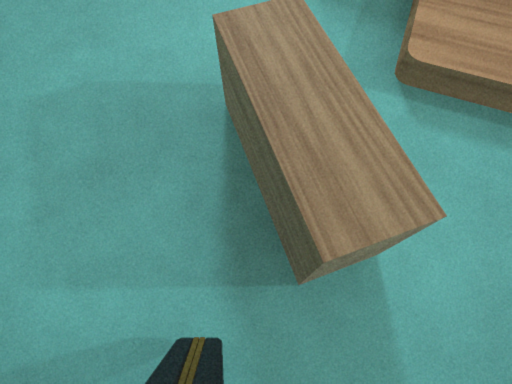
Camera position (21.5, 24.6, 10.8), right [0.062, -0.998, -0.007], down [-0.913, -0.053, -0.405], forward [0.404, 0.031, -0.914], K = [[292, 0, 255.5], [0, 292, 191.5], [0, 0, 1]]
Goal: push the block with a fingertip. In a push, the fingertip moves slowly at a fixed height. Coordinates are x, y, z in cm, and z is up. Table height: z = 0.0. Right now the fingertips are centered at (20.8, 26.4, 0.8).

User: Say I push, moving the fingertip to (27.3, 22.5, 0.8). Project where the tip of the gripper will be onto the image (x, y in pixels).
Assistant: (321, 162)

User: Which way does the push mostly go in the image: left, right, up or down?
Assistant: up

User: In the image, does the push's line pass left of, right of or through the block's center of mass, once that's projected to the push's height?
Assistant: Right of it

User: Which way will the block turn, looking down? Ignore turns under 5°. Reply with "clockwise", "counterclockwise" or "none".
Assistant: counterclockwise

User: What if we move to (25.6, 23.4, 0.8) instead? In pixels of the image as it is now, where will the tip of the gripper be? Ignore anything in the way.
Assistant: (297, 202)

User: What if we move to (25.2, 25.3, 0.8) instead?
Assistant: (246, 209)
